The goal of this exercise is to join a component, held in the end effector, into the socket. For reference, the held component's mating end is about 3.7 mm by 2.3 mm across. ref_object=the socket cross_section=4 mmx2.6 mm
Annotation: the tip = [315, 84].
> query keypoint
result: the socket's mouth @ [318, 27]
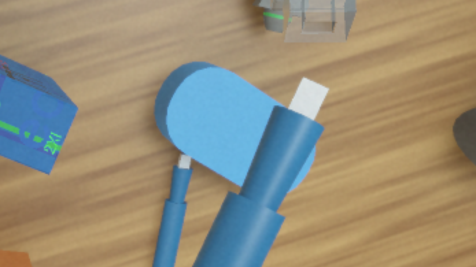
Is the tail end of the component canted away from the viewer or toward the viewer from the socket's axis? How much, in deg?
16 degrees away
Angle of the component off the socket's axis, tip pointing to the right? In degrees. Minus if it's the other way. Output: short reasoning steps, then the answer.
Tip at [315, 84]
20 mm back along its center line: [249, 219]
If it were straight, that would be at [320, 226]
The difference has a component of 72.7 px to the left
At about 7.71 px/mm, that's 72.7 / 7.71 = 9.4 mm
Its tail end leans asin(9.4 / 20) = 28° that way, so its tip points to the right
Answer: 28
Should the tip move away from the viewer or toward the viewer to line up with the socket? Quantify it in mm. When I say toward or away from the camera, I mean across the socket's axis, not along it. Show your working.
Tip at [315, 84], socket at [318, 27]
Gap along the axis ≈ 6.9 mm
Pushed straight in, it lands at [313, 38]
Its miss has a component of 10.4 px away from the viewer
Scale that way ≈ 4.09 px/mm
Offset = 10.4 / 4.09 = 2.5 mm
Answer: 2.5 mm toward
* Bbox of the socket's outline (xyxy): [302, 21, 335, 33]
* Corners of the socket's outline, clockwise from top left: [305, 22], [335, 21], [332, 33], [302, 33]
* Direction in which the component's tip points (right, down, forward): [0.43, -0.90, -0.10]
